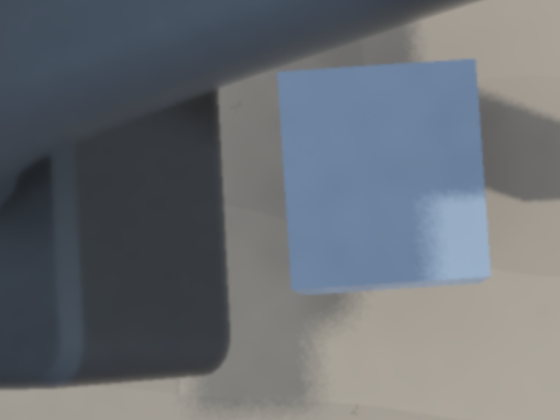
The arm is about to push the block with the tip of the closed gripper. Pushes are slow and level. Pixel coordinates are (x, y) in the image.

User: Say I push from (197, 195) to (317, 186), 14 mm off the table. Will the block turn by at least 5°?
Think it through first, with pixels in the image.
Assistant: In the image, it goes mostly right.
The center of mass is at (384, 184).
The push's line passes through the center of mass.
Pushing right, through the center of mass, slides it with almost no turn.
Answer: No
